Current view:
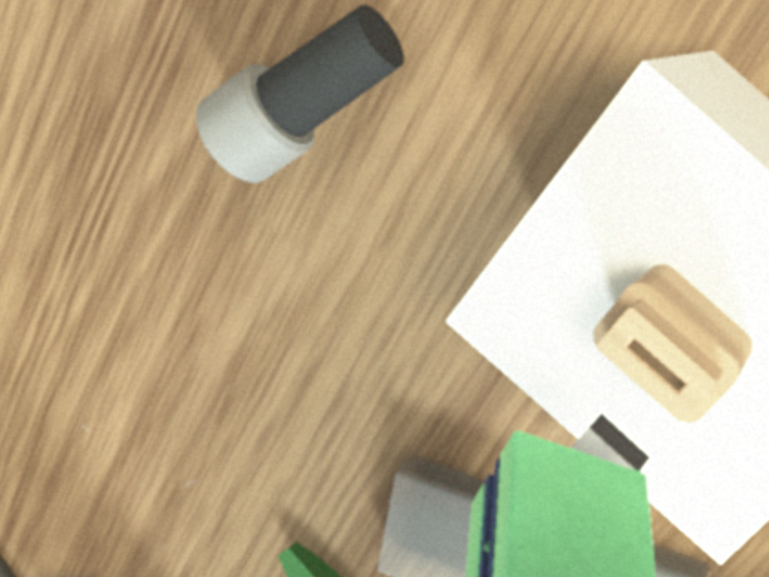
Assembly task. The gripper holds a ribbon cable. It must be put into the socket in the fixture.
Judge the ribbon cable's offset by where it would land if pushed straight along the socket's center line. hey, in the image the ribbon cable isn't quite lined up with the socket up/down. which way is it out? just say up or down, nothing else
down

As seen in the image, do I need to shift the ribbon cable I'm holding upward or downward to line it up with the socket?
upward

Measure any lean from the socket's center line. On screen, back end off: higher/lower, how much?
Lower, 7.9°

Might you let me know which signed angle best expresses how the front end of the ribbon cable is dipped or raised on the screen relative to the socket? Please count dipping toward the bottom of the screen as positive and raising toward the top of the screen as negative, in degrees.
-7.9°

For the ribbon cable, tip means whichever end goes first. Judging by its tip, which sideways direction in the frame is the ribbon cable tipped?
Right

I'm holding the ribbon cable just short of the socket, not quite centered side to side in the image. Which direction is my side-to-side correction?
Rightward.

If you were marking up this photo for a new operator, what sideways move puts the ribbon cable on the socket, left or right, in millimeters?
Right, 1.4 mm

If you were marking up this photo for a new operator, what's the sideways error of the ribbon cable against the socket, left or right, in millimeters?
Left, 1.4 mm

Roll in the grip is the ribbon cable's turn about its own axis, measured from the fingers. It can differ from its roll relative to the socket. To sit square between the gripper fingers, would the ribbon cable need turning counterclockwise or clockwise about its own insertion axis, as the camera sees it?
Counterclockwise

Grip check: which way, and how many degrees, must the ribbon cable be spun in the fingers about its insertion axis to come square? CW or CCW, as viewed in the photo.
CCW 8.2°
